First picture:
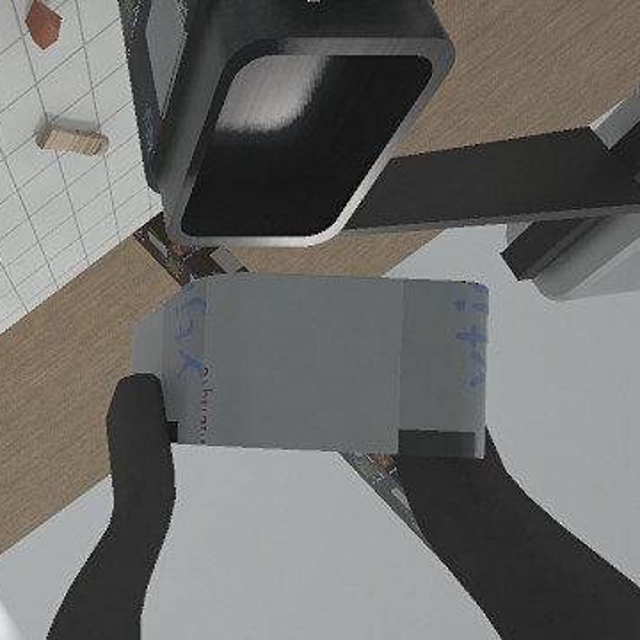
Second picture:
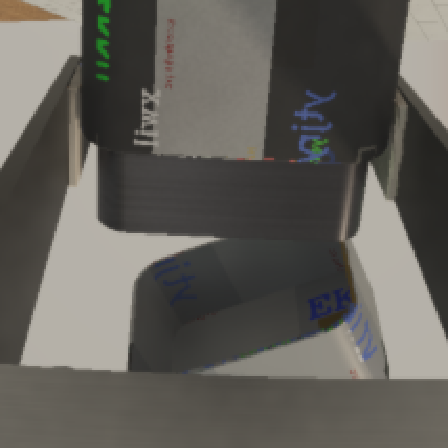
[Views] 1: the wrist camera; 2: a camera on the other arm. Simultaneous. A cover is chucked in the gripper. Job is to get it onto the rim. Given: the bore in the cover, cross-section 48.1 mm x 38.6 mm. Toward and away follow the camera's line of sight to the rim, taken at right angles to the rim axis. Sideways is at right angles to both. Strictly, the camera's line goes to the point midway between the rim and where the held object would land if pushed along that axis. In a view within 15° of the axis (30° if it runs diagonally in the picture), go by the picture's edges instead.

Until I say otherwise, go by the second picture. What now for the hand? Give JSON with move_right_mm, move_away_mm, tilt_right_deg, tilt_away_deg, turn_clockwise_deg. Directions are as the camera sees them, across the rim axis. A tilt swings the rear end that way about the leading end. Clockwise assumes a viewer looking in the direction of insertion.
{"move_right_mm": -3.3, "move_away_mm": -8.0, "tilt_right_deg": -26, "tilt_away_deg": -5, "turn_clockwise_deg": 0}
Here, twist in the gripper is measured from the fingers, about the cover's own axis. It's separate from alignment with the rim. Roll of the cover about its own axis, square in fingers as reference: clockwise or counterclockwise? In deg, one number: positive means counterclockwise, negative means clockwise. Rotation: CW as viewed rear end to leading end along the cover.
1
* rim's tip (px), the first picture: (290, 160)
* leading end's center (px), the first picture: (276, 311)
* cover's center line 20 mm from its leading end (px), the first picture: (271, 428)
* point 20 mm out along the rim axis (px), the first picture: (314, 241)
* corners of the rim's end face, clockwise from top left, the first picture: (233, 38), (472, 38), (329, 246), (161, 246)
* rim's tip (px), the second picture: (227, 180)
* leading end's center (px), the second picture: (236, 291)
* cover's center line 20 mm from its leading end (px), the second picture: (269, 353)
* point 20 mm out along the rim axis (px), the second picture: (221, 266)
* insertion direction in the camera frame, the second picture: [0.08, -0.89, -0.46]
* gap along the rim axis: 32 mm
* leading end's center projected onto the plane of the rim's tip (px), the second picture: (246, 160)
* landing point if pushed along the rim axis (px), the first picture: (241, 176)
